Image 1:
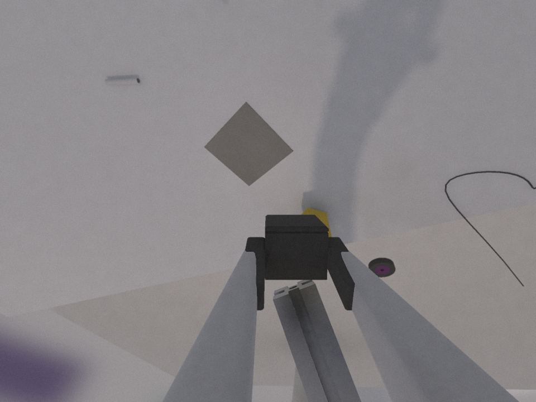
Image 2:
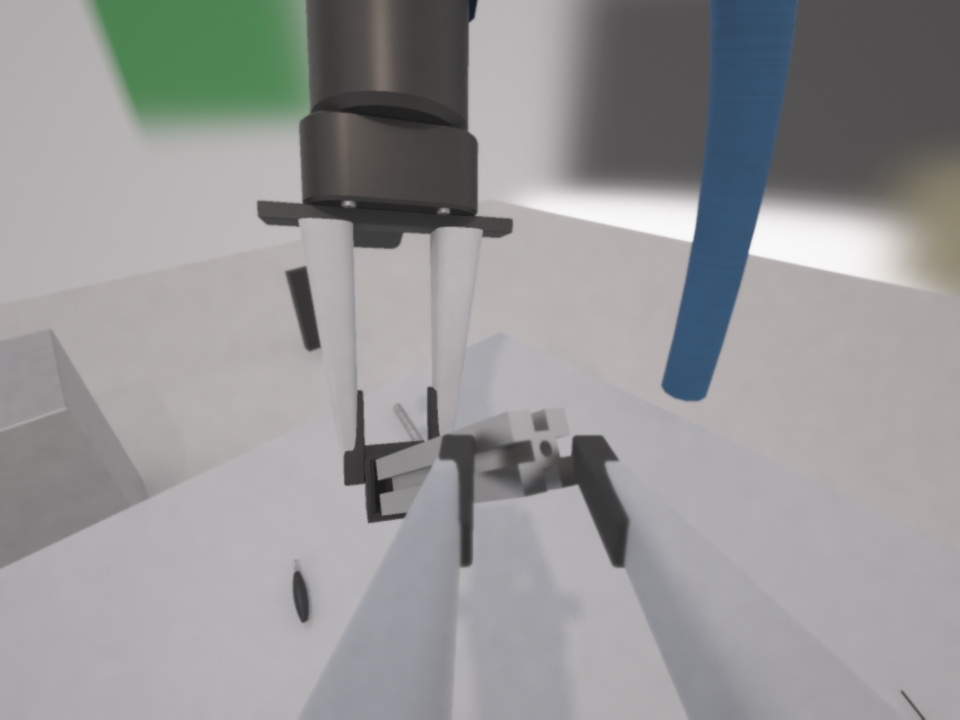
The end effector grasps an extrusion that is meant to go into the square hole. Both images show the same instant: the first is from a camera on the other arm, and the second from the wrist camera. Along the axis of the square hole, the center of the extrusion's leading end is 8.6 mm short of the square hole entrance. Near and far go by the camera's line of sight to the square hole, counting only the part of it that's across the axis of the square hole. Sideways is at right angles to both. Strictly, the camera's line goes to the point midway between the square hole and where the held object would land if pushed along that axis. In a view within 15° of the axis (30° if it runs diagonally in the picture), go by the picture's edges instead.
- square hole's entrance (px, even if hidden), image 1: (292, 267)
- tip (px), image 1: (293, 287)
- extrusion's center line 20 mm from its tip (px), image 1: (308, 329)
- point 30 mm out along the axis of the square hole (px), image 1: (292, 324)
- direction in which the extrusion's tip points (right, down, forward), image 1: [-0.35, -0.92, 0.18]
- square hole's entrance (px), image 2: (401, 485)
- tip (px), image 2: (403, 483)
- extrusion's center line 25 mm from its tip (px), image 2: (436, 475)
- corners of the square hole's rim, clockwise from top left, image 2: (374, 462), (425, 457), (427, 508), (375, 514)
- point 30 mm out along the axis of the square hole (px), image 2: (411, 509)
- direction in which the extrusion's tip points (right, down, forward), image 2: [-0.58, 0.32, 0.75]
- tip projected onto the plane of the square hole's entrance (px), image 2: (400, 477)
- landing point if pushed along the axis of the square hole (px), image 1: (293, 270)
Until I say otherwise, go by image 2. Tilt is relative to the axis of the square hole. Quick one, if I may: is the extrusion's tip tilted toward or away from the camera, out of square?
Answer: Away
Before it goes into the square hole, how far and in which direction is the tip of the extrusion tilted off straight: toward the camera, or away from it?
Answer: 10° away from the camera
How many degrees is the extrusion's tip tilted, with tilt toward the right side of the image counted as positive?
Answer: -26°
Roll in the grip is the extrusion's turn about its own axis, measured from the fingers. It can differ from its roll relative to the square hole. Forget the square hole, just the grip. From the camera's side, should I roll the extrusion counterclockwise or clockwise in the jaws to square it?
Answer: clockwise
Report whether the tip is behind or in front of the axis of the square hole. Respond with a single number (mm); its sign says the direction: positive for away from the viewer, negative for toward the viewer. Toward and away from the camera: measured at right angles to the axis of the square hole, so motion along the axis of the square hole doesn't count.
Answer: -3.1
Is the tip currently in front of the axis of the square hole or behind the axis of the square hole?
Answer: in front
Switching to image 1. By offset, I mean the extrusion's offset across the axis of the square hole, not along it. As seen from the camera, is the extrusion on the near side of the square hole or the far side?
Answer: near
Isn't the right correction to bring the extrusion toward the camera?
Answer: No
